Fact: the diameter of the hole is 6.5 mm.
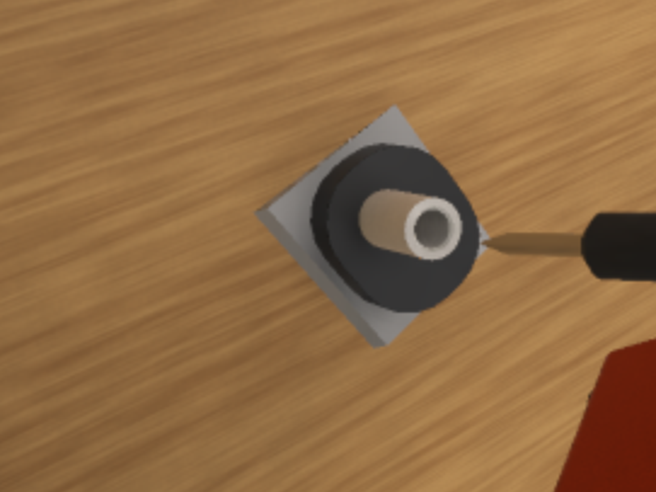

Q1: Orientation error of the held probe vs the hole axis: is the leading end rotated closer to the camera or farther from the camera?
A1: Closer
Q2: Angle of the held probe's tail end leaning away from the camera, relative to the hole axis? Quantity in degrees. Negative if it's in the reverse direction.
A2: +16
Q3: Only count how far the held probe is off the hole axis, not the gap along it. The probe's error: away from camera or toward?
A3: Toward the camera.
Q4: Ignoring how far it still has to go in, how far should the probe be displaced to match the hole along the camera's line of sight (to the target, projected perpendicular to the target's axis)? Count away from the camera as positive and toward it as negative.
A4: +0.8 mm
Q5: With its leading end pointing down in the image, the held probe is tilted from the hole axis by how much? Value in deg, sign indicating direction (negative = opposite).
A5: +9
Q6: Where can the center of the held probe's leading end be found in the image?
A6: (481, 243)
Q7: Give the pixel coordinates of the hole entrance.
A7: (433, 229)
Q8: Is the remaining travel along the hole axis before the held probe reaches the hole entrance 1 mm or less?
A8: No
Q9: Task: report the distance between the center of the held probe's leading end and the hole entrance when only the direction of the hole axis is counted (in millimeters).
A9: 15.3 mm
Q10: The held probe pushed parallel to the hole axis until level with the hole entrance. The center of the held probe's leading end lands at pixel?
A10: (428, 231)
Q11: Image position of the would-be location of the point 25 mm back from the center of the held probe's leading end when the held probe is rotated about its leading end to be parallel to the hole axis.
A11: (585, 266)
